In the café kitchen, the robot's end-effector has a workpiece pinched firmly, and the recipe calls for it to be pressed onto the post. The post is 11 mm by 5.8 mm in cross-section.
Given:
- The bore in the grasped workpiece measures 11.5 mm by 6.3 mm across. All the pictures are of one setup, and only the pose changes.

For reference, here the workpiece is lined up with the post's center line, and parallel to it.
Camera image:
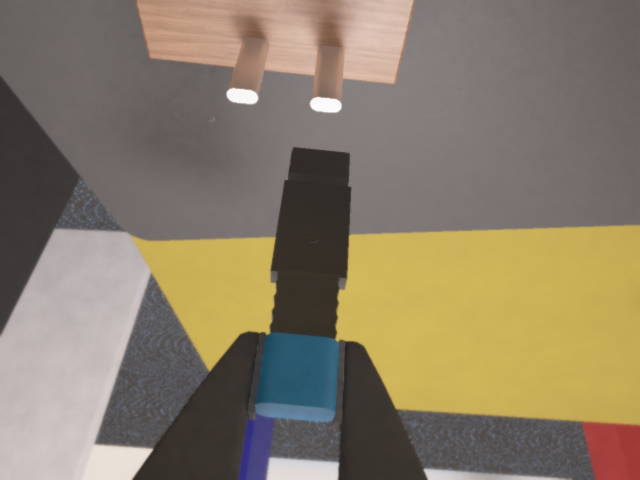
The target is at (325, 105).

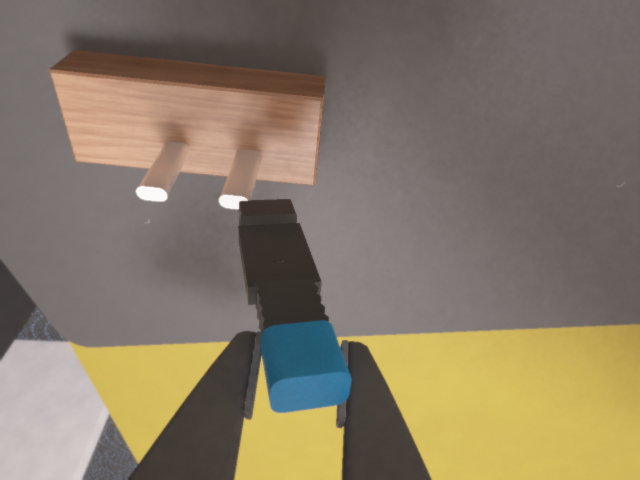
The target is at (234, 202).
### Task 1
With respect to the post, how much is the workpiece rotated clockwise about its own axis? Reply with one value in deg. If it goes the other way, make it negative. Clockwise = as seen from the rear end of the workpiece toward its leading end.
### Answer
0

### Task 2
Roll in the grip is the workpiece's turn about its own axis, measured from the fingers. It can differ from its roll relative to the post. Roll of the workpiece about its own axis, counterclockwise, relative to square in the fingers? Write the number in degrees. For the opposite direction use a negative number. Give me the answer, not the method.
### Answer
1

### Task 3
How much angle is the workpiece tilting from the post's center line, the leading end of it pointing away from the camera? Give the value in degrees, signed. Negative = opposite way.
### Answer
12

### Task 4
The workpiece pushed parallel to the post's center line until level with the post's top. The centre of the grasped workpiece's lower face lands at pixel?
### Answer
(267, 204)

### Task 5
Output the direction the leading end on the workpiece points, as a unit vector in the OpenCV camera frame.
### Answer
[-0.22, -0.53, 0.82]

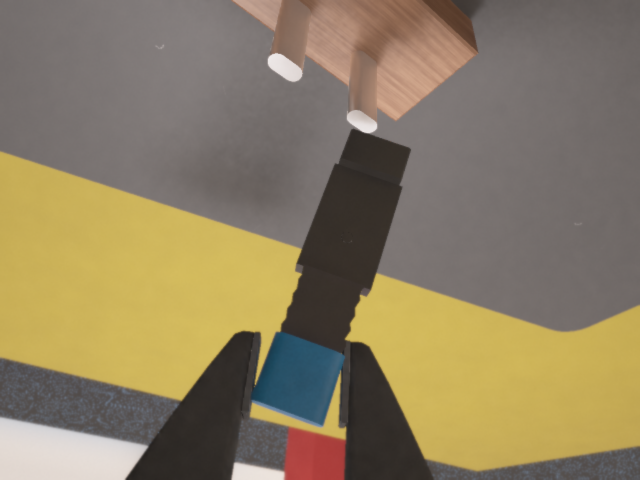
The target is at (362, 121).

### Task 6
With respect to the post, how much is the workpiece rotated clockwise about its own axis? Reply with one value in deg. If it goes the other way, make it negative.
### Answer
-30

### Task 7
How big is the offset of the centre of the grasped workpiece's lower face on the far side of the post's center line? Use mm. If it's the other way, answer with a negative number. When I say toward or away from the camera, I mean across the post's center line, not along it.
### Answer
-1.2

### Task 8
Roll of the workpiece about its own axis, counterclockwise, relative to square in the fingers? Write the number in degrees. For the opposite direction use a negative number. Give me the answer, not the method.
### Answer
-3

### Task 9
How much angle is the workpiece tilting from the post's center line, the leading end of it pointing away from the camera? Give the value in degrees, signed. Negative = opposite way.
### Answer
-9

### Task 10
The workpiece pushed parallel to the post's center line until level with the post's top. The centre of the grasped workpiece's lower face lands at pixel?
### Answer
(377, 118)

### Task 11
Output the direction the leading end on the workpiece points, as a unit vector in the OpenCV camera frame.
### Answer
[0.32, -0.86, 0.41]
